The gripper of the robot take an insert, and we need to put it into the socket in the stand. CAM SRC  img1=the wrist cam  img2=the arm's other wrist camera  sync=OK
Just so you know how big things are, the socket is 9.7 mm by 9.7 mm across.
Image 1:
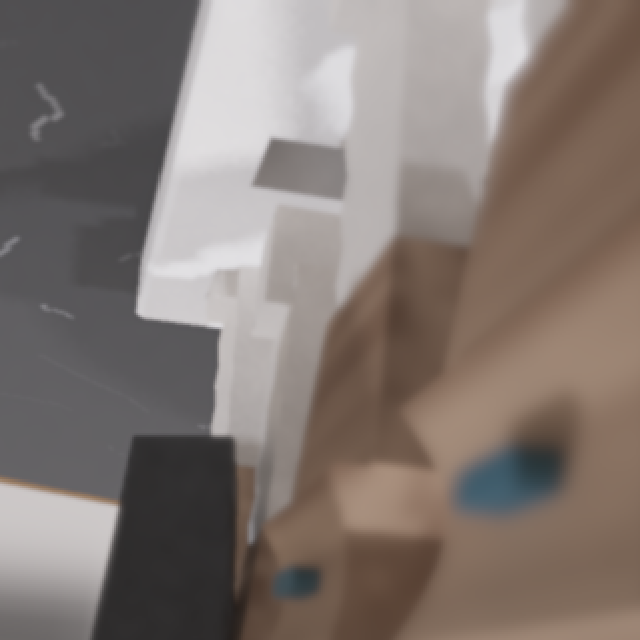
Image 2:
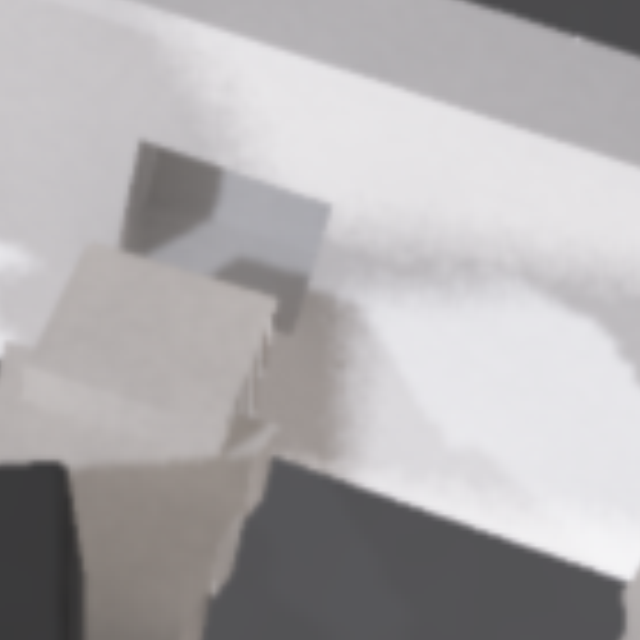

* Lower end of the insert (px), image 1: (321, 232)
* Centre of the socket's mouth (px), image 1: (313, 171)
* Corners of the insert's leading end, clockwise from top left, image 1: (279, 203), (382, 221), (360, 259), (265, 244)
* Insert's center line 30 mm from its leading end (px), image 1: (282, 569)
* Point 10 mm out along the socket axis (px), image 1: (305, 277)
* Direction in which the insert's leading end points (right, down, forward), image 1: [0.12, -0.97, 0.20]
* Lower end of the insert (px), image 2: (173, 335)
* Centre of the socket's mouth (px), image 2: (218, 240)
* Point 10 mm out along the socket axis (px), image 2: (153, 388)
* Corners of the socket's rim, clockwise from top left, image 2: (139, 139), (333, 204), (291, 336), (111, 274)
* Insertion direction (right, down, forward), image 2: [0.36, -0.78, 0.51]
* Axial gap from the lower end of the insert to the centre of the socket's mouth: 6 mm
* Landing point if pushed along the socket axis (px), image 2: (208, 255)
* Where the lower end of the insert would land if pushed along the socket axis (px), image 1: (325, 174)

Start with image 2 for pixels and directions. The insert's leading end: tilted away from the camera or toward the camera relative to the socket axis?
Away

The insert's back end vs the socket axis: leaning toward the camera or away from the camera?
Toward

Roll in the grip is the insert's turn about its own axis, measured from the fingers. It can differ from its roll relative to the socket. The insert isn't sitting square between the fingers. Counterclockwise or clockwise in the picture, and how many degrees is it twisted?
Clockwise, 8°

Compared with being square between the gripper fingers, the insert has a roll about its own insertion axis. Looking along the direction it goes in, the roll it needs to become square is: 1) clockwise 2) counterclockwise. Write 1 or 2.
2

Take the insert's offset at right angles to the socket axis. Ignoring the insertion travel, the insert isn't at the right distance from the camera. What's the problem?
It's too far from the camera.

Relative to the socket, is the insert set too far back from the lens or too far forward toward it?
Too far back from the lens, 1 mm.
